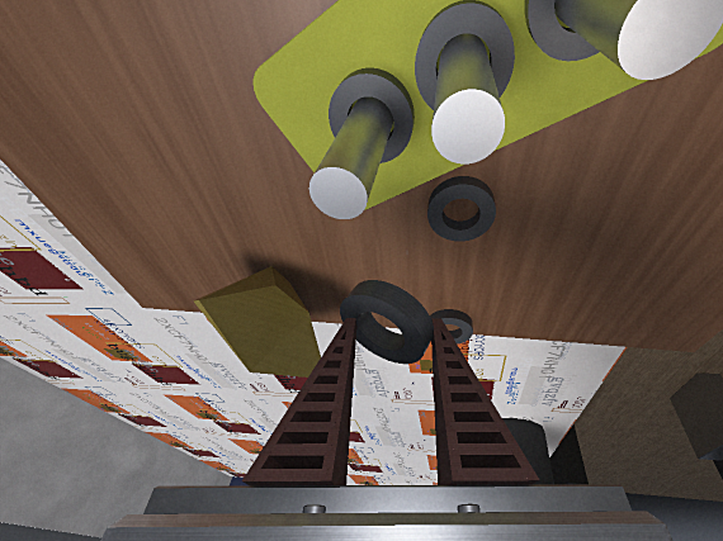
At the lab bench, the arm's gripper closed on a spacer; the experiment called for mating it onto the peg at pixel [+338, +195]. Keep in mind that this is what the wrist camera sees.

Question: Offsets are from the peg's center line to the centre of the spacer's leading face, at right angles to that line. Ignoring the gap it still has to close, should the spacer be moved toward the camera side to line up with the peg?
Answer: Yes
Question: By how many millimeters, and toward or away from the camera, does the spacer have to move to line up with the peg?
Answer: 38.5 mm toward the camera.
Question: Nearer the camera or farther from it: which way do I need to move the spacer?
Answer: Nearer the camera.
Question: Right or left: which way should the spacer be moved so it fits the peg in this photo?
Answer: left
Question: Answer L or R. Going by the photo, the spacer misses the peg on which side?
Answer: R
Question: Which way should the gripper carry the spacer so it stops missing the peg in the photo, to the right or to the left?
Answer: It should carry it to the left.
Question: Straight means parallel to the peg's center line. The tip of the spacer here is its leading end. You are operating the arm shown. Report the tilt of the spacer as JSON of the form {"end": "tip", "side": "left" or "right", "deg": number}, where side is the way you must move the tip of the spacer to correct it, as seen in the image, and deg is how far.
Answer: {"end": "tip", "side": "left", "deg": 21}
